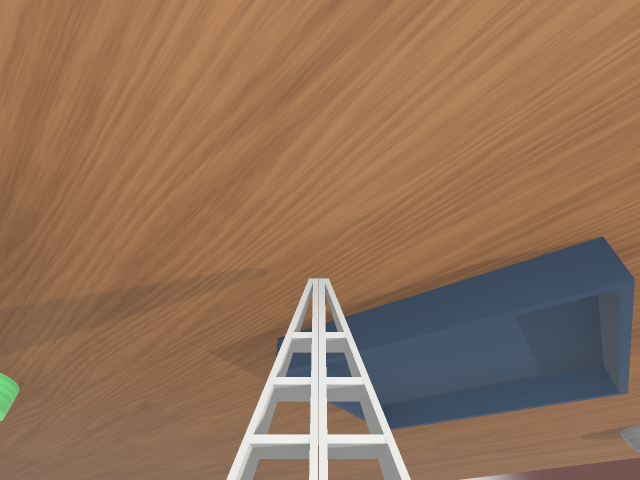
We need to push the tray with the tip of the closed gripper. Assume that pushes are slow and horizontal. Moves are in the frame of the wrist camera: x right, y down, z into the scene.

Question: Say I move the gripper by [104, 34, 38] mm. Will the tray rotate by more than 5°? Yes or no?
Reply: Yes
